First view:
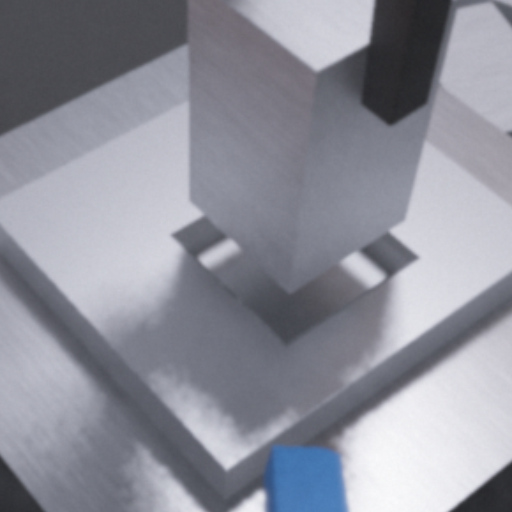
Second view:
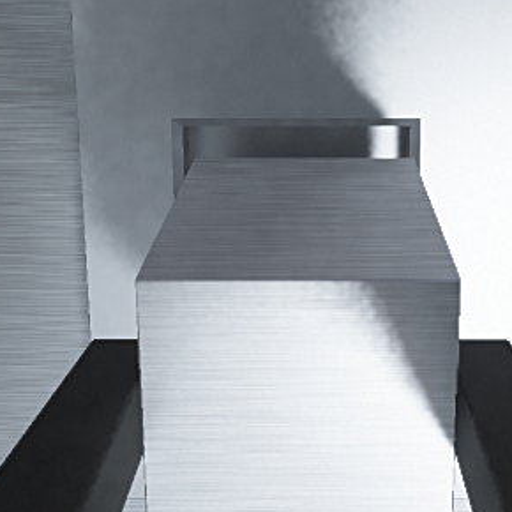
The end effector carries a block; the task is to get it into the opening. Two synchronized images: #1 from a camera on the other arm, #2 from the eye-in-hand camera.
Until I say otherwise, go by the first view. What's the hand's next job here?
Shift the block 2.0 mm closer to the camera. Then guide it straight in.
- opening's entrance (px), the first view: (294, 246)
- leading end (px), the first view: (296, 211)
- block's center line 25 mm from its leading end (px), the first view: (305, 140)
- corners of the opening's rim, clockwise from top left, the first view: (179, 235), (301, 164), (411, 257), (286, 338)
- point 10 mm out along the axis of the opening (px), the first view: (297, 221)
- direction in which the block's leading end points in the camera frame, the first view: [-0.02, 0.56, 0.83]
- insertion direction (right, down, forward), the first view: [-0.02, 0.56, 0.83]
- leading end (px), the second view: (305, 261)
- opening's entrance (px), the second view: (296, 238)
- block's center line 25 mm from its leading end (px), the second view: (303, 308)
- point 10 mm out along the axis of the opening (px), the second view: (295, 253)
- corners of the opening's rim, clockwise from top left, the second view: (181, 128), (410, 128), (406, 342), (188, 342)
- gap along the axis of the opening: 11.6 mm
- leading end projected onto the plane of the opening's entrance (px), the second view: (305, 243)
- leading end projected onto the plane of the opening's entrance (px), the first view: (293, 240)
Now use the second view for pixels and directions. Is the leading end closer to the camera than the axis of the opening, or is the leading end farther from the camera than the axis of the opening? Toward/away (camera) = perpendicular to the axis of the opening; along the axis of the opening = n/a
farther
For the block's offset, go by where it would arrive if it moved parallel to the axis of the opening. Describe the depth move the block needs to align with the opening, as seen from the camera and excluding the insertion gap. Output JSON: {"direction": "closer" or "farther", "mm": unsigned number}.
{"direction": "closer", "mm": 1.0}
